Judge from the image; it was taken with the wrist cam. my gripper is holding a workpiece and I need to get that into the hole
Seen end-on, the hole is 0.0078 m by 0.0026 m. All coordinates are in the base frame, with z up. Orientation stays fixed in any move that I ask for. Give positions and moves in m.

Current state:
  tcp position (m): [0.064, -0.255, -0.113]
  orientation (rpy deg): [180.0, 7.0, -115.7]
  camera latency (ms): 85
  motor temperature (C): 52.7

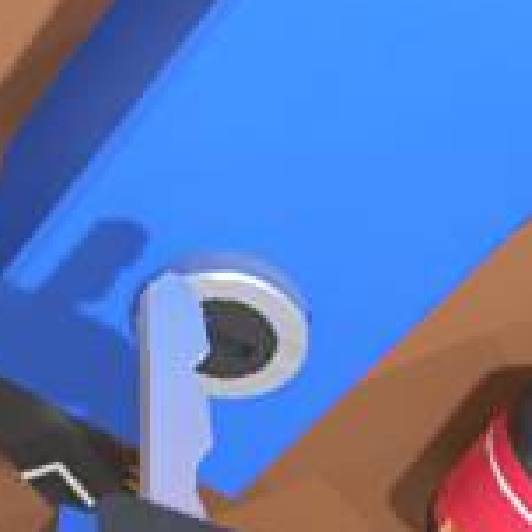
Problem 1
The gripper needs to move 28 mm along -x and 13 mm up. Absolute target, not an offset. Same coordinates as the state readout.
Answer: [0.036, -0.255, -0.100]
